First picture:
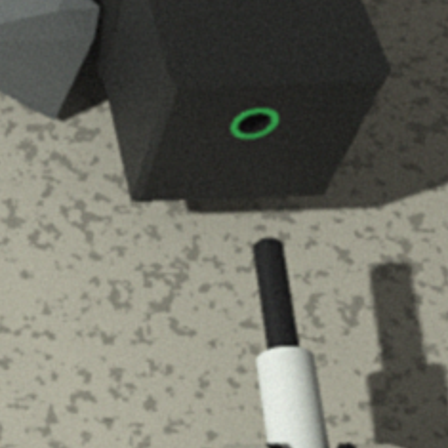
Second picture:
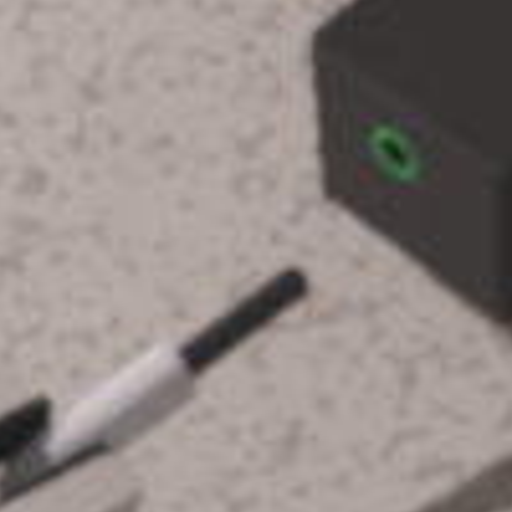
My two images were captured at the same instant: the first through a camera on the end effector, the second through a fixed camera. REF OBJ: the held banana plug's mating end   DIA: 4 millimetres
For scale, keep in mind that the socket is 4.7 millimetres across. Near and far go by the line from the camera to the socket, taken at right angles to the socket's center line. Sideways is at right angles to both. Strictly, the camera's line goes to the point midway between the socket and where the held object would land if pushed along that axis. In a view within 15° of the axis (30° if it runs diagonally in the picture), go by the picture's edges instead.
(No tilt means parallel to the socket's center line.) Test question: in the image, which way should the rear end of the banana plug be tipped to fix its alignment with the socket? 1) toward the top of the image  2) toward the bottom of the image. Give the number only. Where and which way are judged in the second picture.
2
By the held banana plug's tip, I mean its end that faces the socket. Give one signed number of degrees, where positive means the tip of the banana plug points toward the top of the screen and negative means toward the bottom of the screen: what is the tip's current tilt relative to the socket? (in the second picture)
-3
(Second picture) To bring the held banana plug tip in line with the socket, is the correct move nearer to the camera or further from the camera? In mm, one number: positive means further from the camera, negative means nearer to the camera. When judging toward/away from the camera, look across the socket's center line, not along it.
-6.3
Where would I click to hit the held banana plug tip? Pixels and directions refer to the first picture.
(267, 242)
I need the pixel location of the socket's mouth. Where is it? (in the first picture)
(254, 123)
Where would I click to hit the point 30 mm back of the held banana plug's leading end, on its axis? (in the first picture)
(298, 444)
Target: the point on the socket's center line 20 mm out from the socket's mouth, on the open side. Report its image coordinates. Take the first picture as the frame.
(290, 238)
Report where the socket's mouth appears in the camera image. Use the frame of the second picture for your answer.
(394, 153)
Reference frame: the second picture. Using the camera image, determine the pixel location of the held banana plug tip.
(302, 276)
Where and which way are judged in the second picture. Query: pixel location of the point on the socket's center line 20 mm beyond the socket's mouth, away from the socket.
(268, 258)
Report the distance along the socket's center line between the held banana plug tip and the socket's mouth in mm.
15.5 mm
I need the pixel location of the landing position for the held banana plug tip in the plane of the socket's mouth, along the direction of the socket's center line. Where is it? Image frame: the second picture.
(398, 196)
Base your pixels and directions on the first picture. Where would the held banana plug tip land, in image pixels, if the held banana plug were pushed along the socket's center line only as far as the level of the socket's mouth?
(241, 156)
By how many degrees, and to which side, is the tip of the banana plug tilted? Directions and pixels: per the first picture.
6° to the right
